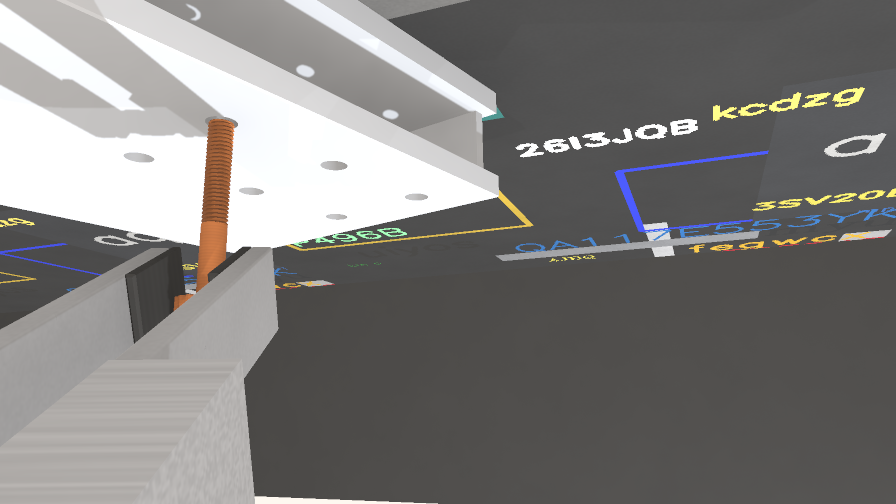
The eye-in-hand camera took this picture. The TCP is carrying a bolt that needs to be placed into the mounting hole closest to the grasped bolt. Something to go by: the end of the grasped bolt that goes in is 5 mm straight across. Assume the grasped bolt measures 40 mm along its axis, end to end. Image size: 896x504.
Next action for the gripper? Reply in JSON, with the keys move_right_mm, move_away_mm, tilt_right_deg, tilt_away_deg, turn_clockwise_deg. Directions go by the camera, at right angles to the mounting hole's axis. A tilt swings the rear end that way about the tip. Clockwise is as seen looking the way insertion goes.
{"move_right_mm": 0.0, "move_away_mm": 0.0, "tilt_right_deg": 0, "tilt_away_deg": 0, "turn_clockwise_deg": 0}
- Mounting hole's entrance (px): [221, 122]
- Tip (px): [221, 123]
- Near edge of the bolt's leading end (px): [221, 118]
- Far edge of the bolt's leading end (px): [221, 128]
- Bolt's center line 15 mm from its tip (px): [216, 196]
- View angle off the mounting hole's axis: 67°
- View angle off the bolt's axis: 67°
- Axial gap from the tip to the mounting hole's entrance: 0 mm
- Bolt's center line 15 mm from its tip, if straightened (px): [216, 196]
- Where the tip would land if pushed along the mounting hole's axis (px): [221, 122]
